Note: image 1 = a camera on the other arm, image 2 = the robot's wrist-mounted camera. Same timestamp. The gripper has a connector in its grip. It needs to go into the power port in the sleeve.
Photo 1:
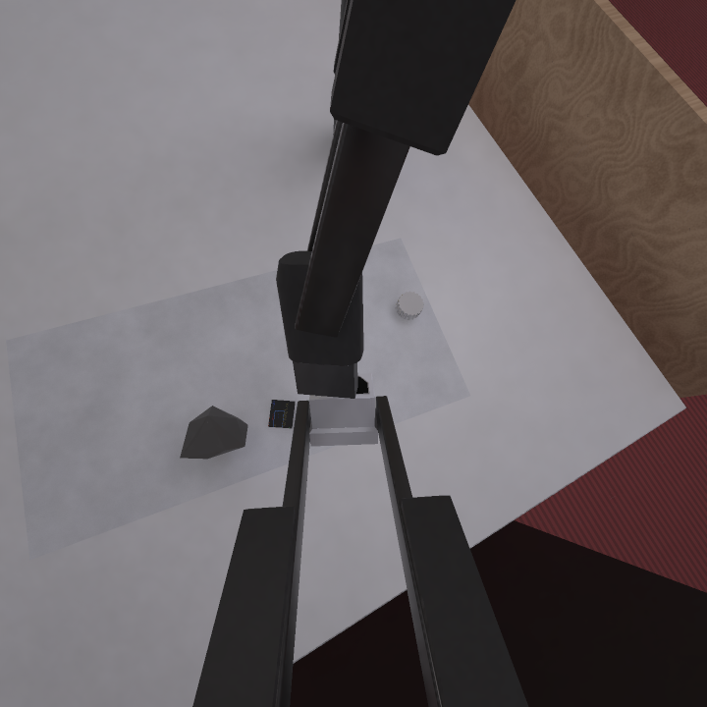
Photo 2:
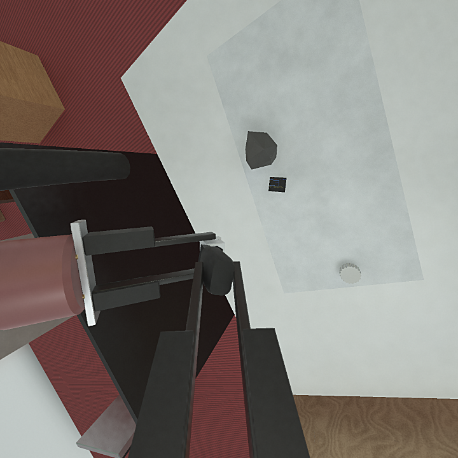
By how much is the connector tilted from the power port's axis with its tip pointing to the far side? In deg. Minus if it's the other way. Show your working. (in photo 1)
If it were straight, the connector would be seen about 53° from end-on
It's seen about 52° from end-on
Its back end leans 53 - 52 = 1° to the near side, so its tip points to the far side
Final answer: 1

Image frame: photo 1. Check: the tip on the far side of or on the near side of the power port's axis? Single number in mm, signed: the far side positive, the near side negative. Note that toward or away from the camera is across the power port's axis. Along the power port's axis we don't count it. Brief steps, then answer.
Photo 1: tip at (329, 386), power port at (342, 385)
Photo 2: tip at (205, 257), power port at (216, 257)
Let g be the gap along the axis, d the offset away from photo 1's camera, and s the offset to the right in photo 1
s ≈ -5.4 mm
In photo 1 it looks -0.2 mm out along the axis: 0.8 g + 0.6 d + 0.01 s = -0.2
In photo 2 it looks 6.5 mm across the axis (down is positive): -0.78 d + 0.62 s = 6.5
Solving: g = 9.3 mm, d = -12.6 mm
Final answer: -12.6

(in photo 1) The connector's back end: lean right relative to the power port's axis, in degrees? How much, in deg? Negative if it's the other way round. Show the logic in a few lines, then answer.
Tip at (329, 386)
20 mm back along its center line: (325, 344)
If it were straight, that would be at (326, 343)
The difference has a component of 0.4 px left
At about 2.68 px/mm, that's 0.4 / 2.68 = 0.1 mm
Its back end leans asin(0.1 / 20) = 0° that way
Final answer: 0

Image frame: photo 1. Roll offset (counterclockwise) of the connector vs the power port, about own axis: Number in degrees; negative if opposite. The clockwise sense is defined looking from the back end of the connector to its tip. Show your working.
Across its tip, its midline runs from (302, 384) to (357, 388)
Matched to the power port, that would run from (301, 387) to (357, 385)
So it's rolled about 11° clockwise
Final answer: -11

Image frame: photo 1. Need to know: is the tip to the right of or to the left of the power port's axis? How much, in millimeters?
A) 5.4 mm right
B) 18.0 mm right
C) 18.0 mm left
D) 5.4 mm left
D

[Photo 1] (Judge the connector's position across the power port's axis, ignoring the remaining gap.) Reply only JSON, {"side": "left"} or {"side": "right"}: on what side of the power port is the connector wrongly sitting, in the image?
{"side": "left"}
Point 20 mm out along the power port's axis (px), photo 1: (340, 347)
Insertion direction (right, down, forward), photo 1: [0.03, 0.86, 0.51]
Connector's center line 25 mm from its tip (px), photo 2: (212, 265)
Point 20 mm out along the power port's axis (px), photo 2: (222, 264)
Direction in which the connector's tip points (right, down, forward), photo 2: [-0.31, -0.15, 0.94]
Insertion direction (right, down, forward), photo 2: [-0.33, -0.15, 0.93]
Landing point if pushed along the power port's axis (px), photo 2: (203, 254)
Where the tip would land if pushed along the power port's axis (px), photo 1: (331, 404)
